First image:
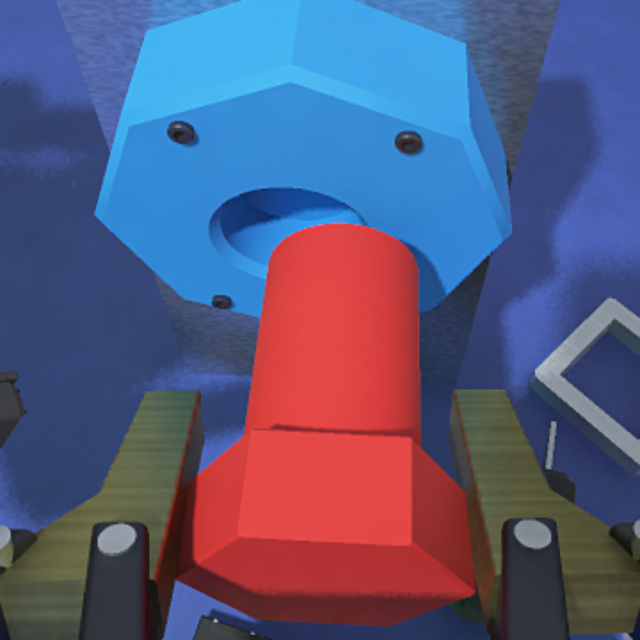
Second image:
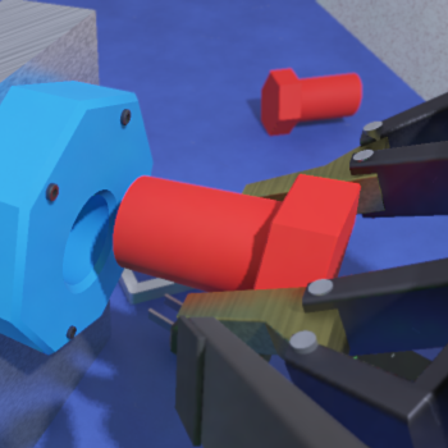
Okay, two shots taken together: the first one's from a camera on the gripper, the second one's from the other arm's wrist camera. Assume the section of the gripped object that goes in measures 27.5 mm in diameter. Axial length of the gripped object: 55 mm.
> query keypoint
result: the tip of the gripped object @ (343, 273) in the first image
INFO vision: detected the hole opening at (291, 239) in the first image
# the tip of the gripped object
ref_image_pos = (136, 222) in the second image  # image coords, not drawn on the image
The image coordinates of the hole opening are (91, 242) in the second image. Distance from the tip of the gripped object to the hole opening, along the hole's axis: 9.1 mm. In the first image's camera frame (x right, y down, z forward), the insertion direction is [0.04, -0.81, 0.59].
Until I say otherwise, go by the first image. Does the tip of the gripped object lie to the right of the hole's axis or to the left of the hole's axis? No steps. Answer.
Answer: Right
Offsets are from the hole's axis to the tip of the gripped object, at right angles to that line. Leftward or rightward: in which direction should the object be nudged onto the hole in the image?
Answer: Leftward
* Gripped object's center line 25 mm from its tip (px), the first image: (335, 394)
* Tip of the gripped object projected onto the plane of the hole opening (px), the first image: (345, 233)
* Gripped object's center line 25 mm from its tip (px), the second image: (218, 242)
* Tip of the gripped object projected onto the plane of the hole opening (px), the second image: (109, 214)
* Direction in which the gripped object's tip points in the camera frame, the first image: [0.04, -0.75, 0.66]
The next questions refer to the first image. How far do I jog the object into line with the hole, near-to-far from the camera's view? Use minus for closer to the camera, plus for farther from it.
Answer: +4 mm
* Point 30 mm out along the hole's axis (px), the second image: (186, 275)
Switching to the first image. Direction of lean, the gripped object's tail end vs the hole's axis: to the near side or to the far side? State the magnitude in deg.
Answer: Near side, 5 degrees
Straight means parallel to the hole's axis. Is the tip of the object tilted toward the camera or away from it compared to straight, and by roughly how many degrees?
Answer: Away from the camera, 5°
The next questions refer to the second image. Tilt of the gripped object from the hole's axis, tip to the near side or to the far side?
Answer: Far side
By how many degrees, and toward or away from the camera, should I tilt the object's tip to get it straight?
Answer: 3 degrees, toward the camera.
